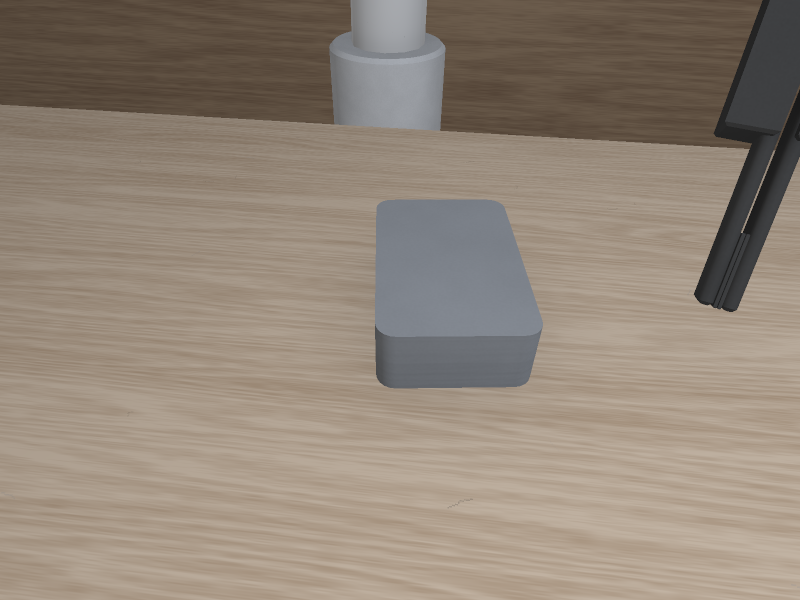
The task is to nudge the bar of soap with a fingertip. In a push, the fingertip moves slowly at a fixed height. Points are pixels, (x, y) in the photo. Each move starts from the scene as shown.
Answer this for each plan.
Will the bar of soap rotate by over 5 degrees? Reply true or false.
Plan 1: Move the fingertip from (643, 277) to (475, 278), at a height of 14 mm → false
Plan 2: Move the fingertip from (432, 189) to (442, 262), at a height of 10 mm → false
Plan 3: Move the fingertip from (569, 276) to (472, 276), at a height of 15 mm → false
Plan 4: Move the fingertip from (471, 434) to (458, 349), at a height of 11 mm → false
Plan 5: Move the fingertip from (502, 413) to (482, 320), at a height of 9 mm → true
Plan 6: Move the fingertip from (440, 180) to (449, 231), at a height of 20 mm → false
